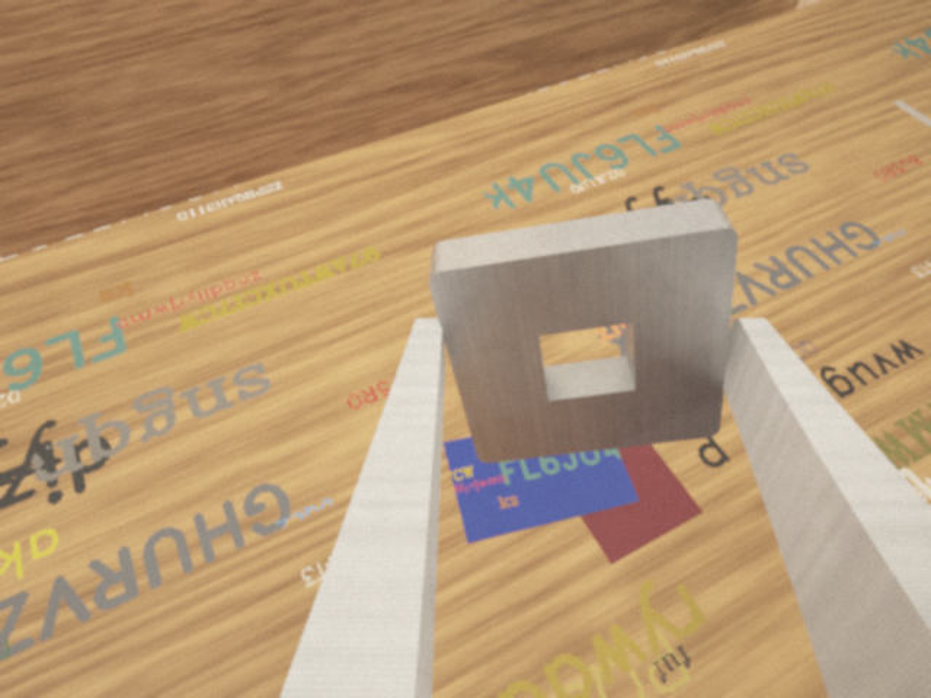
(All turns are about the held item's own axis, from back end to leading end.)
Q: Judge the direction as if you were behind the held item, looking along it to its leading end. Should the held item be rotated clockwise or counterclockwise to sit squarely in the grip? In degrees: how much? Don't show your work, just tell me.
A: 10 degrees clockwise

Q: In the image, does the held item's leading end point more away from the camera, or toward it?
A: Away

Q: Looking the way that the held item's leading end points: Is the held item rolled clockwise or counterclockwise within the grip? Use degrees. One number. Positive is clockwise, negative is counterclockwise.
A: -10

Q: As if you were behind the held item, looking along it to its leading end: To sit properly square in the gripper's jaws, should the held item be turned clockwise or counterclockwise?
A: Clockwise
